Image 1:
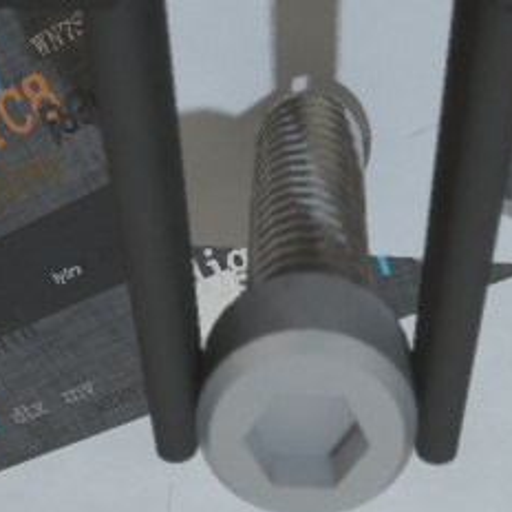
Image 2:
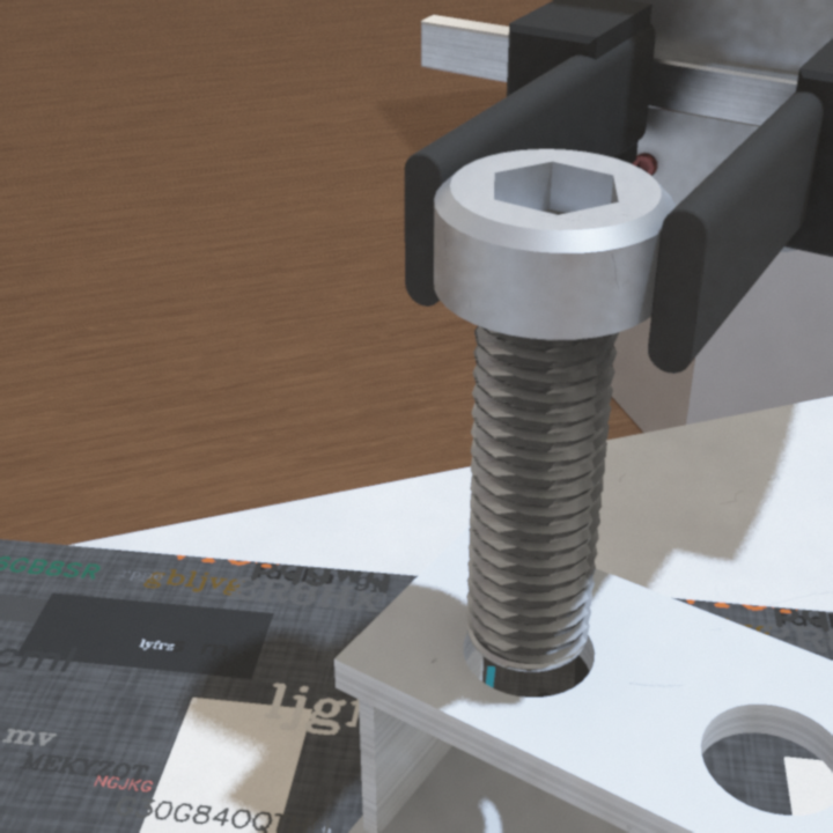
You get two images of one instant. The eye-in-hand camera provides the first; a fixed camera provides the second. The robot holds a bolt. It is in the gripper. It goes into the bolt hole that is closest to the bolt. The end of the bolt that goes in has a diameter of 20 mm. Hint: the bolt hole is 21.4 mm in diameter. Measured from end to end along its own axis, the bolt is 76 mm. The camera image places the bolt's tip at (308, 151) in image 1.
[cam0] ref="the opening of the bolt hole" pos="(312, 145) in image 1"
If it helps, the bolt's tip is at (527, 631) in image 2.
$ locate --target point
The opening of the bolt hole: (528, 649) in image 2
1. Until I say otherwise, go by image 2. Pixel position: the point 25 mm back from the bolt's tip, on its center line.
(534, 508)
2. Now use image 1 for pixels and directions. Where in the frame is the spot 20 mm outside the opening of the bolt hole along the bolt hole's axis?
(312, 206)
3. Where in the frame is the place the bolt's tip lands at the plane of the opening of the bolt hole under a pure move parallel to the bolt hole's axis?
(308, 141)
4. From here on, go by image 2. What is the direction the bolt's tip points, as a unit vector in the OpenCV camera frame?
[0.00, 0.84, 0.54]
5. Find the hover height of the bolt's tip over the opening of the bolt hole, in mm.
3.1
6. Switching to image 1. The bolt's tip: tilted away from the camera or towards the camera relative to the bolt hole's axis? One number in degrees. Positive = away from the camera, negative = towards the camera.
0
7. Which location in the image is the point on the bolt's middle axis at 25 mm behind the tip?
(308, 230)
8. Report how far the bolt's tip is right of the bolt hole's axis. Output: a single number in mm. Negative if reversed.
-0.8
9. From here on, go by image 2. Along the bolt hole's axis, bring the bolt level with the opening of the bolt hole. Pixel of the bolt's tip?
(526, 646)
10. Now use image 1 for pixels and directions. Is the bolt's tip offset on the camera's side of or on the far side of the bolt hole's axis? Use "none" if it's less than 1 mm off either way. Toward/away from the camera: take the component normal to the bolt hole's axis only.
none
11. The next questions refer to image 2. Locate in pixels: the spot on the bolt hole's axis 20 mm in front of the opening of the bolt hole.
(535, 553)
